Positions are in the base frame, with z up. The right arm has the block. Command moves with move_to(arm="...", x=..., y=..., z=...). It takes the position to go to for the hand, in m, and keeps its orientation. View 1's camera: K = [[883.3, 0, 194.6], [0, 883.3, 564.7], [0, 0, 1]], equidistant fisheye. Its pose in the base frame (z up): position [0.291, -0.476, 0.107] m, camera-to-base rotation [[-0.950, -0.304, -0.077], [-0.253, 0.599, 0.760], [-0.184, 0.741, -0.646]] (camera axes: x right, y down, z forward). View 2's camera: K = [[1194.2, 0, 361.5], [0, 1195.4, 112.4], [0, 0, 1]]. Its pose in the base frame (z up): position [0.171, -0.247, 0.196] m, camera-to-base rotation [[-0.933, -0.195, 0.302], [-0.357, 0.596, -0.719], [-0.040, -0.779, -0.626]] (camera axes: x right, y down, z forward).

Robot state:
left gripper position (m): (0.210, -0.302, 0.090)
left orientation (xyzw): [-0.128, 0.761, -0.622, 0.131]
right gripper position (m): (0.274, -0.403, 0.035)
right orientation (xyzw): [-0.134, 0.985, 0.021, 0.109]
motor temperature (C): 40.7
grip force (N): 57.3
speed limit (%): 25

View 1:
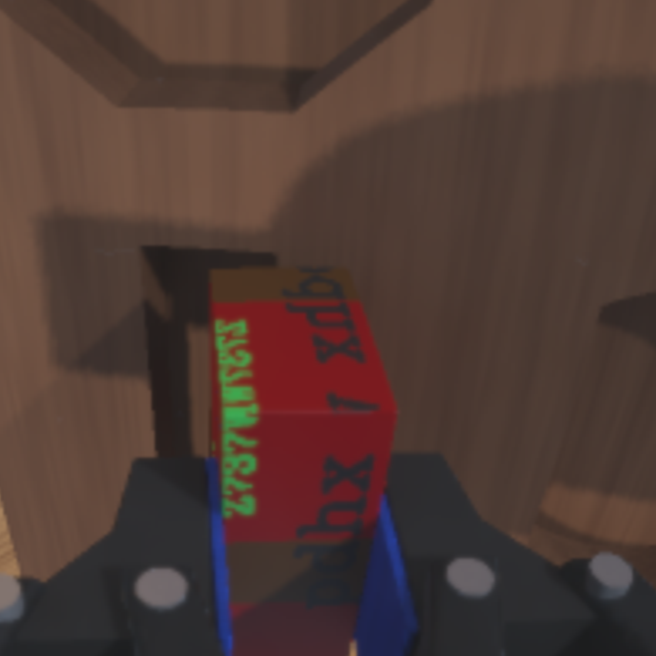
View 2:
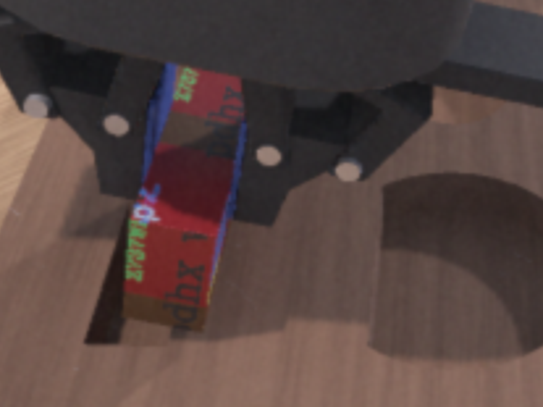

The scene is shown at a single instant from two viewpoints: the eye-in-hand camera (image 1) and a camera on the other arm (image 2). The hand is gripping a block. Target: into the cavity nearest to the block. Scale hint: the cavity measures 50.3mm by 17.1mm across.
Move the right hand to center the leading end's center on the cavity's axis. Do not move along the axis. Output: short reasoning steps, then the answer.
Now at (0.274, -0.403, 0.035)
Move by (0.008, 0.003, 0.000)
x: 0.274 + 0.008 = 0.282
y: -0.403 + 0.003 = -0.400
z: 0.035 + 0.000 = 0.035
Answer: move_to(arm="right", x=0.282, y=-0.400, z=0.035)
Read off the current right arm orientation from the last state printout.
[-0.134, 0.985, 0.021, 0.109]
